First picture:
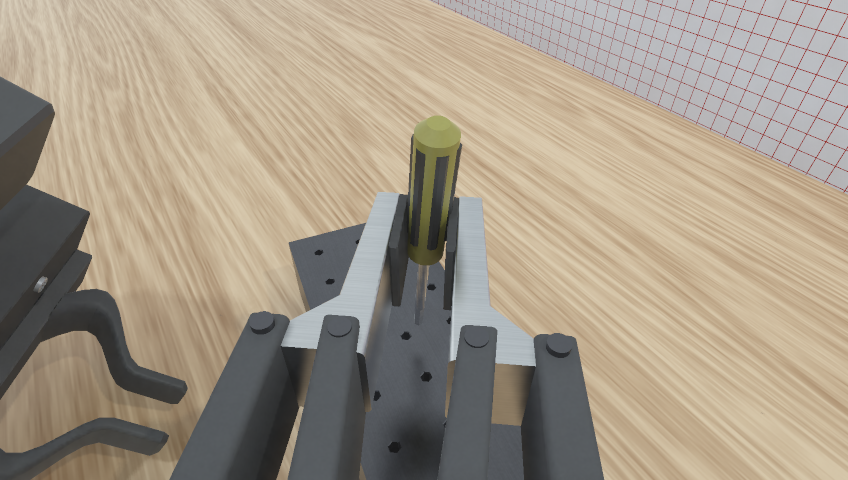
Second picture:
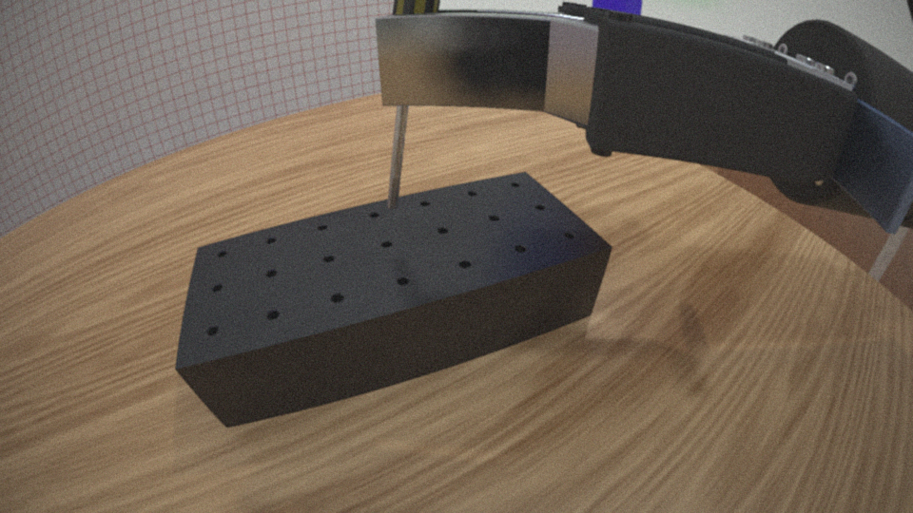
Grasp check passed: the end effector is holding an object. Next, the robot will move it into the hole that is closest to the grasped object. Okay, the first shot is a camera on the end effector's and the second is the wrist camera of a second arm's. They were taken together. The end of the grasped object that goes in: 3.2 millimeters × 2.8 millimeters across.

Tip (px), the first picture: x=418, y=321
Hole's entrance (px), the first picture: x=405, y=335
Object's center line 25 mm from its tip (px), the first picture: x=422, y=280
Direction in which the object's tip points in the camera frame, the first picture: [-0.06, 0.63, 0.77]
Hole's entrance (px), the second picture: x=386, y=243
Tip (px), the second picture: x=392, y=207
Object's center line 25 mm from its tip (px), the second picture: x=400, y=128
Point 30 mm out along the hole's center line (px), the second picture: x=375, y=154
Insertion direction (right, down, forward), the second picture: [0.01, 0.78, 0.63]
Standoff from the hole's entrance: 11 mm
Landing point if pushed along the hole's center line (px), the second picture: x=396, y=235
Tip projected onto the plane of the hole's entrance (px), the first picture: x=418, y=340

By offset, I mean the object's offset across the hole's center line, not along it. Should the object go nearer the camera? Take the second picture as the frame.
Yes

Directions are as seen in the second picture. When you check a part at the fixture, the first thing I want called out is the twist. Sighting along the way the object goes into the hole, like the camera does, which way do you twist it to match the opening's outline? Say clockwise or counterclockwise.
counterclockwise

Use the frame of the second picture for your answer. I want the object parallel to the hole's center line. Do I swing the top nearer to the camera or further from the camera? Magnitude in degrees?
1° nearer

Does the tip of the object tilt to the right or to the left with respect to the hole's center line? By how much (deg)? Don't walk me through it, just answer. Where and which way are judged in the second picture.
10° left
